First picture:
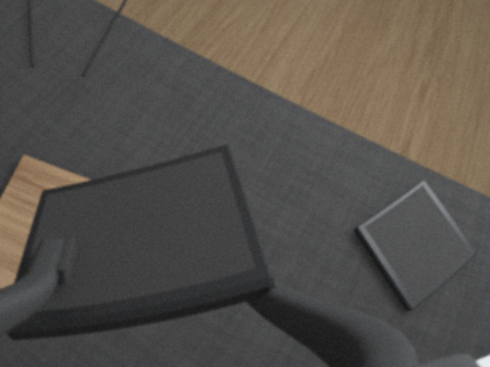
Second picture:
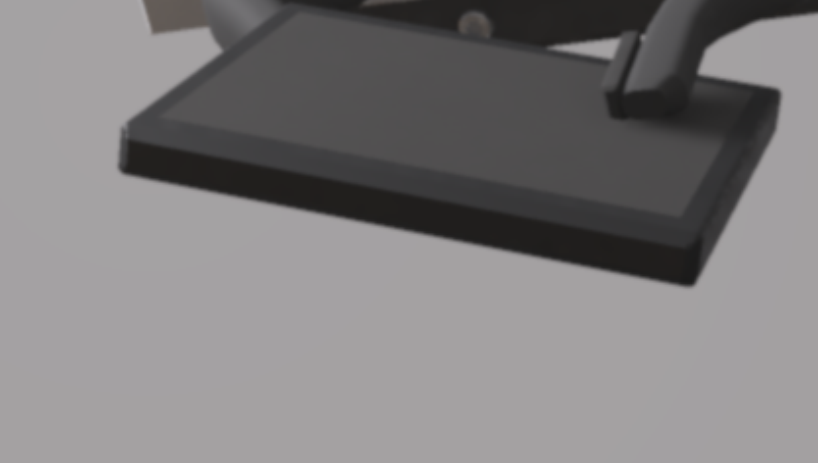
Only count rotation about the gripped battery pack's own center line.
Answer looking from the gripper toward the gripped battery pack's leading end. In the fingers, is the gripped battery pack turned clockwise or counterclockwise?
Counterclockwise
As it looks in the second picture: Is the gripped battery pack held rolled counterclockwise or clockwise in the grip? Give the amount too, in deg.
17.5° clockwise
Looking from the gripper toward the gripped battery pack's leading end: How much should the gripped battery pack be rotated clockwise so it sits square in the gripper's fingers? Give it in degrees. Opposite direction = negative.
17.5
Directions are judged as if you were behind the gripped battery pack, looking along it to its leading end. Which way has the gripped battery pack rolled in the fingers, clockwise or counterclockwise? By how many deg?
17.5° counterclockwise
